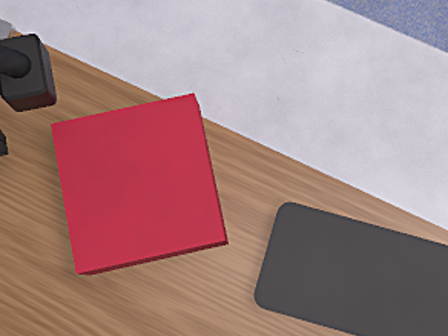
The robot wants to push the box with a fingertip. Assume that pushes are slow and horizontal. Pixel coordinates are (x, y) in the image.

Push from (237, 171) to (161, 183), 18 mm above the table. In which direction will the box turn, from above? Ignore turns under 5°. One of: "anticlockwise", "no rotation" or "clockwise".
no rotation
